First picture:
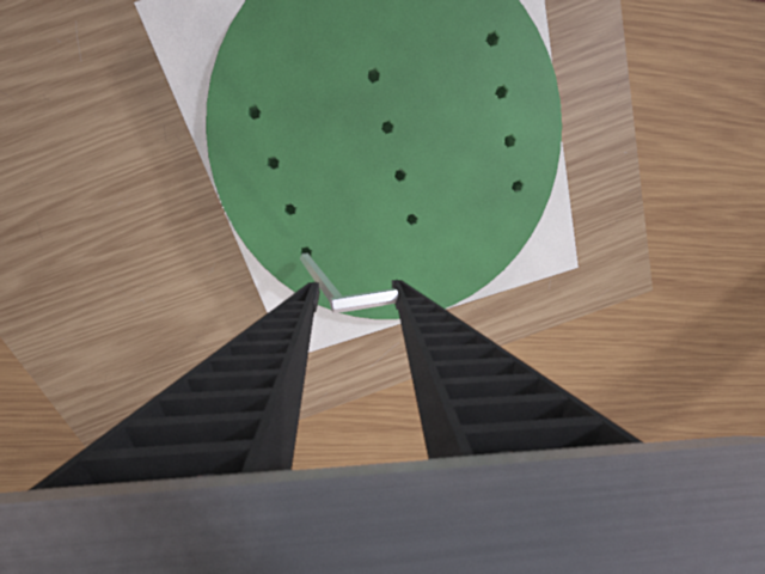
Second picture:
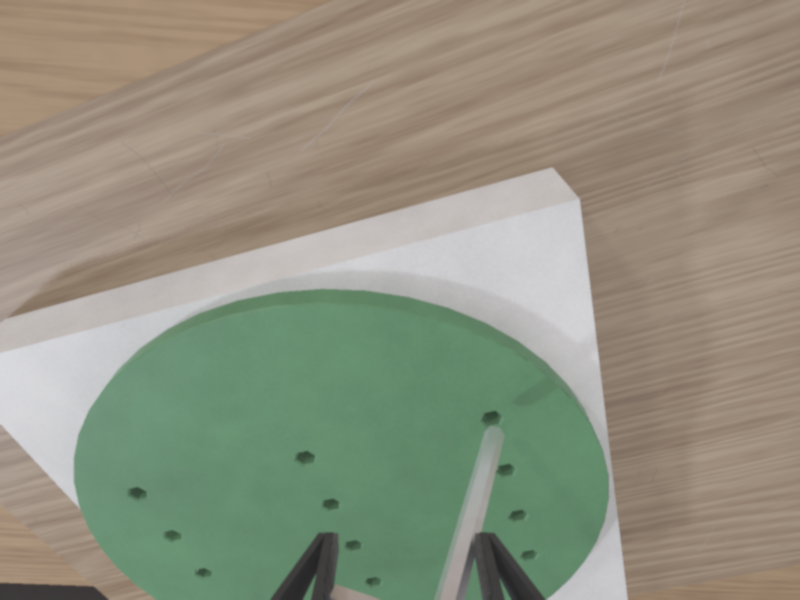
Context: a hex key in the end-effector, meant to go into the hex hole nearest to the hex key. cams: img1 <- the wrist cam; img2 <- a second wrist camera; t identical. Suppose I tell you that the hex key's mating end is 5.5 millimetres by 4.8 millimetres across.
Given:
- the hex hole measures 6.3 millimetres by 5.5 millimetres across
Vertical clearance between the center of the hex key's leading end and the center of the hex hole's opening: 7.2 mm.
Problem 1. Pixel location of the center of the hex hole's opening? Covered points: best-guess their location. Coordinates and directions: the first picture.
[305, 252]
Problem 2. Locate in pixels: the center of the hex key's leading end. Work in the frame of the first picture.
[305, 258]
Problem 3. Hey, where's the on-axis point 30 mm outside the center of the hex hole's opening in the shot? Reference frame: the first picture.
[295, 262]
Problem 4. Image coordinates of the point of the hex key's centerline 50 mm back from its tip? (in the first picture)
[331, 293]
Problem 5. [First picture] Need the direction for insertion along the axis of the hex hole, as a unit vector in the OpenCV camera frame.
[-0.09, -0.26, 0.96]
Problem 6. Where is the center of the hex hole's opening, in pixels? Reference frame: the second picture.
[492, 419]
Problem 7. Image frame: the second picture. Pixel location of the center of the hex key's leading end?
[494, 432]
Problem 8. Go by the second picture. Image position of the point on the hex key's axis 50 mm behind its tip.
[453, 586]
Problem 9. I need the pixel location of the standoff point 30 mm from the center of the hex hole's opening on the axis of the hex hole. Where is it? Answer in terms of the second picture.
[510, 506]
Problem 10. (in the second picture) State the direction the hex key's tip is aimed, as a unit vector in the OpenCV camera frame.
[0.32, -0.39, 0.86]
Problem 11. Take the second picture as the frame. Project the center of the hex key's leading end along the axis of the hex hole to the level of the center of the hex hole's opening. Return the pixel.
[491, 414]
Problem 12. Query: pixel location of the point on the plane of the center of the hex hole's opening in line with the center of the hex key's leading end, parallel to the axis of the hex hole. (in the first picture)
[307, 256]
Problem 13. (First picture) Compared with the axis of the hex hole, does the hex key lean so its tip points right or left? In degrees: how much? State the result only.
Left, 19 degrees
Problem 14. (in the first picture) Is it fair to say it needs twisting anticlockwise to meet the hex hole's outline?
Yes
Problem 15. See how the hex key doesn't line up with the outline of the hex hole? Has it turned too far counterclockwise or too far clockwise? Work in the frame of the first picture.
clockwise
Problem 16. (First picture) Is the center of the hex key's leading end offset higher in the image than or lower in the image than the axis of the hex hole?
Lower
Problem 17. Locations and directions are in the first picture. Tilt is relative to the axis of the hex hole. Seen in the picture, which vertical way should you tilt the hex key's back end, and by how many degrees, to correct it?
Up, 6°
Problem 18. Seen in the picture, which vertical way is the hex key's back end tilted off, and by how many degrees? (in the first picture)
Down, 6°
